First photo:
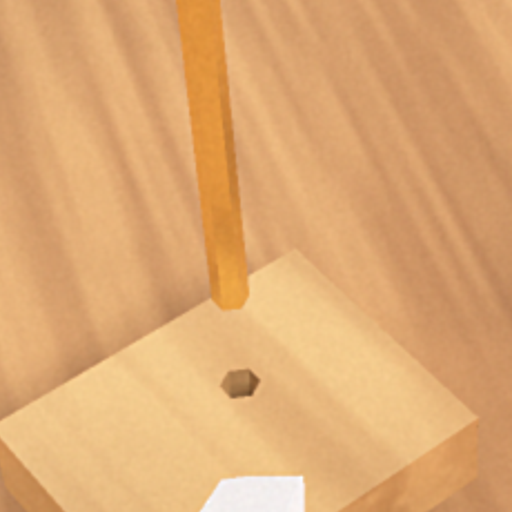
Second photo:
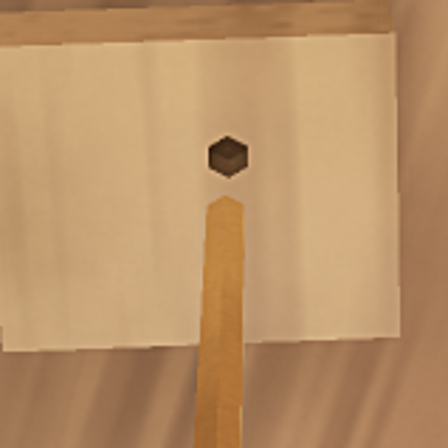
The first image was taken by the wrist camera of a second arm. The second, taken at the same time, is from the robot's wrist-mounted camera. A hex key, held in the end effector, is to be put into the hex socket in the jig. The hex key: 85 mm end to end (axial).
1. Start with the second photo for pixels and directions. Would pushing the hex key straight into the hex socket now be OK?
Yes. It's lined up and straight, so push it straight in.

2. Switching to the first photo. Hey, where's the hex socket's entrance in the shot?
x=240, y=383

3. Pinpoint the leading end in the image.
x=230, y=299

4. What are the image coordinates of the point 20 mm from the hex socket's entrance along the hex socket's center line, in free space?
x=225, y=248

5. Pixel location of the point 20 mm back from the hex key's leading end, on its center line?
x=214, y=150

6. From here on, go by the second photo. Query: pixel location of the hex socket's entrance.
x=228, y=156

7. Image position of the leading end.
x=225, y=213

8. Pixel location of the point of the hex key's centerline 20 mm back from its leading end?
x=222, y=318

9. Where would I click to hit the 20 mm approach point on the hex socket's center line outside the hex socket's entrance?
x=224, y=249

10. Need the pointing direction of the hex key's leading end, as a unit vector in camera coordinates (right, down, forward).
[-0.03, -0.31, 0.95]

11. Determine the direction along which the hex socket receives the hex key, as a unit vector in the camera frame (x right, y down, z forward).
[-0.03, -0.32, 0.95]

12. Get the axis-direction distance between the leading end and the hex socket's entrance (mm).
12.8 mm

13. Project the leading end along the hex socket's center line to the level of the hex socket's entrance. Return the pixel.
x=227, y=156

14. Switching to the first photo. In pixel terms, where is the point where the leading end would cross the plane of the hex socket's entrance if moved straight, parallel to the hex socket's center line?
x=239, y=383
